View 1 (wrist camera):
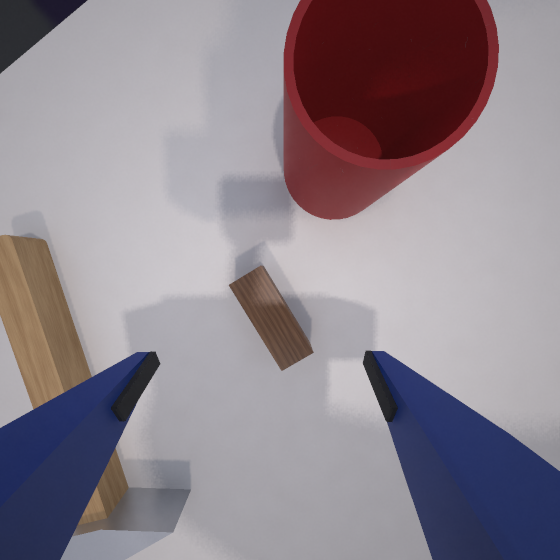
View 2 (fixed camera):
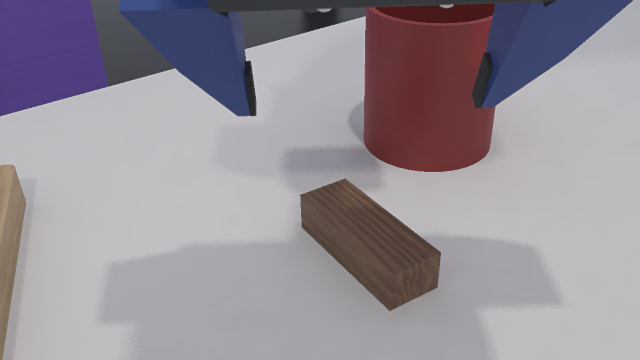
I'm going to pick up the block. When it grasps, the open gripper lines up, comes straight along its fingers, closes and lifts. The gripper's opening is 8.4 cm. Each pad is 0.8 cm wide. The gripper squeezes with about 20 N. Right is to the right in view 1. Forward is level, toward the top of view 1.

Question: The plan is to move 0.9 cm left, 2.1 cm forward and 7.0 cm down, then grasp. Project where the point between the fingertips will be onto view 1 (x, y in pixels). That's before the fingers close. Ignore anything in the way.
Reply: [257, 289]

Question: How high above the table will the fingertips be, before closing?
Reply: 0.6 cm

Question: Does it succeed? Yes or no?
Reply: Yes

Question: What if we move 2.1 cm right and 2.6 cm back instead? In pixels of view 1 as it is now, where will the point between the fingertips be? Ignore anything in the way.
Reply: [312, 417]

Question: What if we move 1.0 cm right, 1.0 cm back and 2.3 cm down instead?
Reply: [283, 357]

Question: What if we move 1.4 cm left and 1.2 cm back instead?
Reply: [225, 384]

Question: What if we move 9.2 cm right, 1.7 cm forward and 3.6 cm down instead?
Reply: [429, 302]
